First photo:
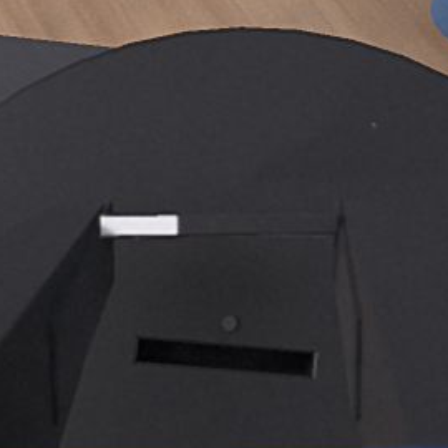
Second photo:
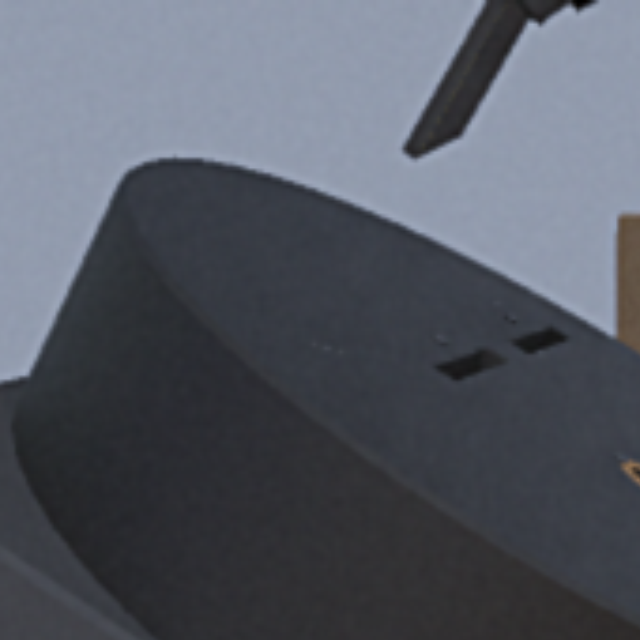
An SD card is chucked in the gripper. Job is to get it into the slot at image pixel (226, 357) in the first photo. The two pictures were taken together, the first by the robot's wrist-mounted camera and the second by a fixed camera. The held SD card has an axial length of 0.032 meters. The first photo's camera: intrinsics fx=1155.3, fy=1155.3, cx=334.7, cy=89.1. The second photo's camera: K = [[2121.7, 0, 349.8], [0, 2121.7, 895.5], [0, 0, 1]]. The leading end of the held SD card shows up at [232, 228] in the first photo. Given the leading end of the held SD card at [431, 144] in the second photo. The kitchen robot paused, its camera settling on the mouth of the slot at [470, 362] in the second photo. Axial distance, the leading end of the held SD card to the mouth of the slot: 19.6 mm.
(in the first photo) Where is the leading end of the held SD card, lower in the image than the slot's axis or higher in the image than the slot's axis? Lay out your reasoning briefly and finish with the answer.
Leading end at [232, 228], slot at [226, 357]
Gap along the axis ≈ 19.6 mm
Pushed straight in, it lands at [229, 235]
Its miss has a component of 121.8 px up in the image
Scale that way ≈ 7.09 px/mm
Offset = 121.8 / 7.09 = 17.2 mm
=> higher

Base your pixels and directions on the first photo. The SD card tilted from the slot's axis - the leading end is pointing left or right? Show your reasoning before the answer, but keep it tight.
Leading end at [232, 228]
30 mm back along its center line: [220, 225]
If it were straight, that would be at [238, 212]
The difference has a component of 17.9 px left
At about 9.81 px/mm, that's 17.9 / 9.81 = 1.8 mm
Its back end leans asin(1.8 / 30) = 3° that way, so its leading end points right
=> right

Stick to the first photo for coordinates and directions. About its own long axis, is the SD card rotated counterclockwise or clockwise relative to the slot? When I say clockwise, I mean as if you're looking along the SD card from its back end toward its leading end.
counterclockwise

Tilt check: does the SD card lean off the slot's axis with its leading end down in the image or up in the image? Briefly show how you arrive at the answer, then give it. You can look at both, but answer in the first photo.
Leading end at [232, 228]
30 mm back along its center line: [220, 225]
If it were straight, that would be at [238, 212]
The difference has a component of 12.3 px down in the image
At about 9.82 px/mm, that's 12.3 / 9.82 = 1.3 mm
Its back end leans asin(1.3 / 30) = 2° that way, so its leading end points up in the image
=> up
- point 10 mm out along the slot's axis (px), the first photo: [227, 361]
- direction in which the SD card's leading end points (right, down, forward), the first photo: [-0.05, 0.13, 0.99]
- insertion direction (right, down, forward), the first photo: [-0.11, 0.17, 0.98]
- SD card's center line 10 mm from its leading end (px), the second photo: [475, 69]
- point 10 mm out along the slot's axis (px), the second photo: [511, 291]
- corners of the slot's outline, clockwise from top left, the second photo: [431, 364], [486, 346], [506, 360], [453, 379]
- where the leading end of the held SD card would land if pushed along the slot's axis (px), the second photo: [354, 289]

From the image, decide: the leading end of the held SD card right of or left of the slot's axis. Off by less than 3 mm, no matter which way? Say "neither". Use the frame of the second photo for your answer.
left

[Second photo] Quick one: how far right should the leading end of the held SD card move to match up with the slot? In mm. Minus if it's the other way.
+17.0

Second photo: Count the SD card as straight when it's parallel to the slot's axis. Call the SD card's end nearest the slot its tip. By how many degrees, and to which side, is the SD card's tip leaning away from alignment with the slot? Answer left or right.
2 degrees, left

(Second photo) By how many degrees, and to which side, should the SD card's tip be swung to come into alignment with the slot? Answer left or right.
2 degrees, right

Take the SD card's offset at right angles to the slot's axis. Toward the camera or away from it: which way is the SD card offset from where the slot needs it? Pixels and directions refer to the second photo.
Away

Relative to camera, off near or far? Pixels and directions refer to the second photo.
Far
